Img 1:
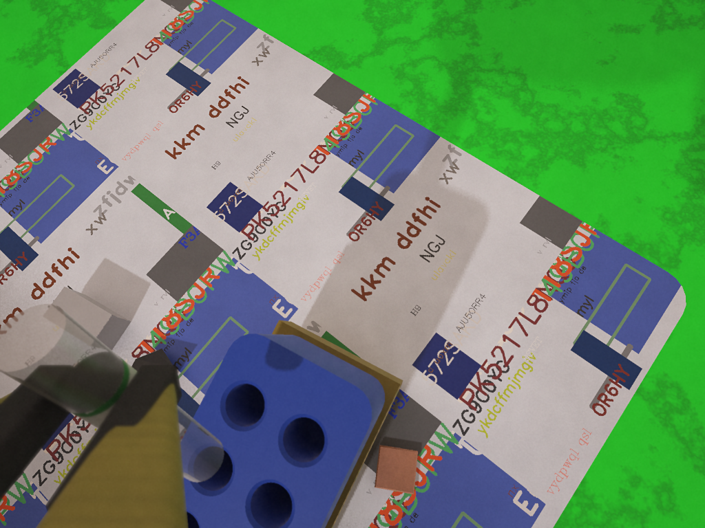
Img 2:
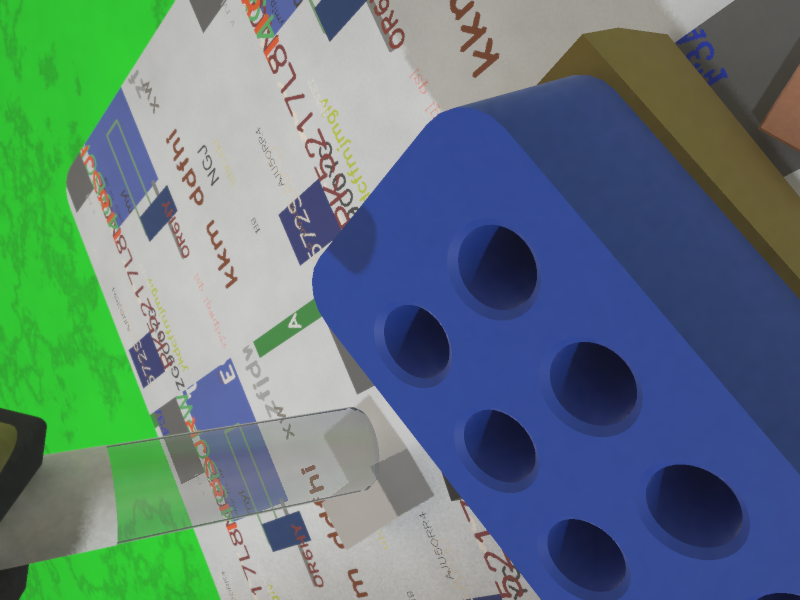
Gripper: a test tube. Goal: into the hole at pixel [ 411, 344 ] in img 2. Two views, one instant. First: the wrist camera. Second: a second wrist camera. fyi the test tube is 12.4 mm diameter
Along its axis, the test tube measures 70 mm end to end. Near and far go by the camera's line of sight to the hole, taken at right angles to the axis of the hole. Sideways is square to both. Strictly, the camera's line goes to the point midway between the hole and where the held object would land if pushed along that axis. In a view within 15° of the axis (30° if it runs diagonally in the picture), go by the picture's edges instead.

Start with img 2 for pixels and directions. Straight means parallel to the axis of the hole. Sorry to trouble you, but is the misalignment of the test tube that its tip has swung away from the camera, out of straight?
No

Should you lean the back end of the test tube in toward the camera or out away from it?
toward

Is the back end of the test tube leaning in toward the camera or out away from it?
away

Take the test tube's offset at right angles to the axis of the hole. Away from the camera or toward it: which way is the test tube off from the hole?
toward

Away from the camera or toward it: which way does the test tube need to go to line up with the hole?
away

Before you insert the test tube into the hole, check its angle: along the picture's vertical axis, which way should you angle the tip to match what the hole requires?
Up

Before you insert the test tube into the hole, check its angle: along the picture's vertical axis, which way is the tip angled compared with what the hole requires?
Down

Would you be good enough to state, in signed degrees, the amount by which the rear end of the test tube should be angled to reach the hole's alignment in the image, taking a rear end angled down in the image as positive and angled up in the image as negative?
+24°

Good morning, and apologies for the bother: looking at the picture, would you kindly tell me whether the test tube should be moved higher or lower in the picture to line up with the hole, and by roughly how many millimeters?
Higher, by 9 mm

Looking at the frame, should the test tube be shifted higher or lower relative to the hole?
Higher

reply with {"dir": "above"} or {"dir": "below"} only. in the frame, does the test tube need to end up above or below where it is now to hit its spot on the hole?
{"dir": "above"}
